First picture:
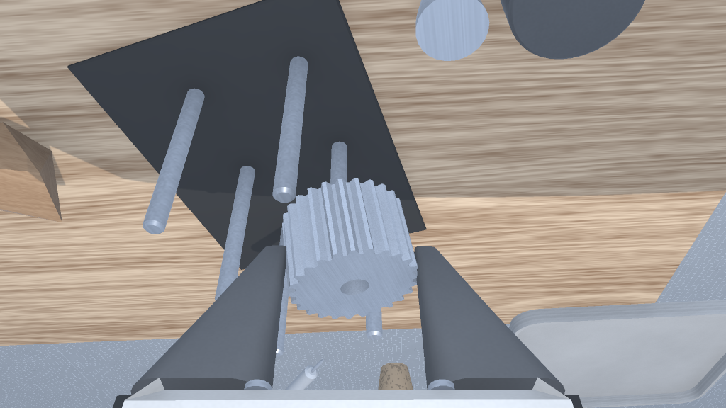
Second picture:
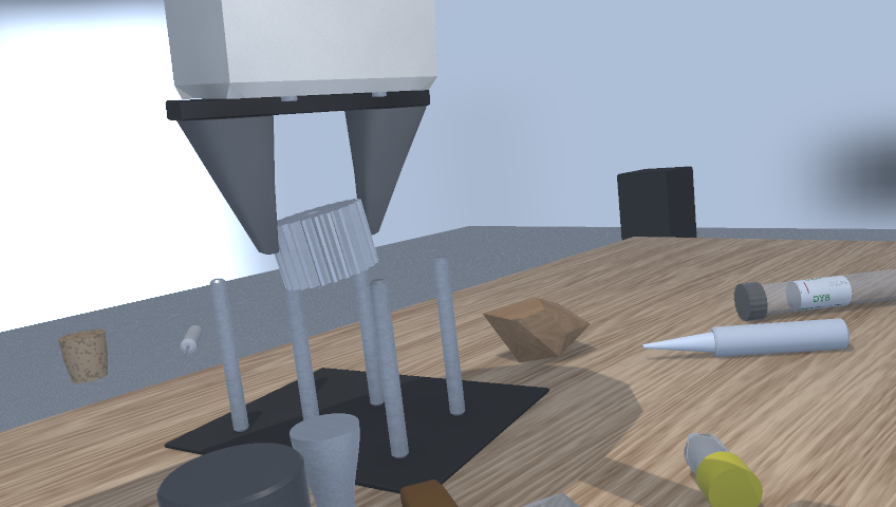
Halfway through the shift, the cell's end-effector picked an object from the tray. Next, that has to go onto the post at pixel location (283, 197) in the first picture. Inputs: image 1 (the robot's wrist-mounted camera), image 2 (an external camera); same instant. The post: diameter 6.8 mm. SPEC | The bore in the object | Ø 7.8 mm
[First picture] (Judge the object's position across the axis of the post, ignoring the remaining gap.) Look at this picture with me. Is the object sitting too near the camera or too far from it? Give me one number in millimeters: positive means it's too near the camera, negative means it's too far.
-1.0 mm

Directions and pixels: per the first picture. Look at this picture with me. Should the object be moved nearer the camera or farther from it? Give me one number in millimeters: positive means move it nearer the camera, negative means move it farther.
+1.0 mm

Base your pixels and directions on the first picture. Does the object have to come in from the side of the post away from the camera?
Yes

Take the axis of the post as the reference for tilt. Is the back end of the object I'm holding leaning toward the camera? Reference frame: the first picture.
No.

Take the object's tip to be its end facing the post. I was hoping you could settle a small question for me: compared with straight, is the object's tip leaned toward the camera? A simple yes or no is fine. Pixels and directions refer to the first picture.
Yes

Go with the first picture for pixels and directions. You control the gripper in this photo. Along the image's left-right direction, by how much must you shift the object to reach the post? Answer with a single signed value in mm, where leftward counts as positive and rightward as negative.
+17.6 mm

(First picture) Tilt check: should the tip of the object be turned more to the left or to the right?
right

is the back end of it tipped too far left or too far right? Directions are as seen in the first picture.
right
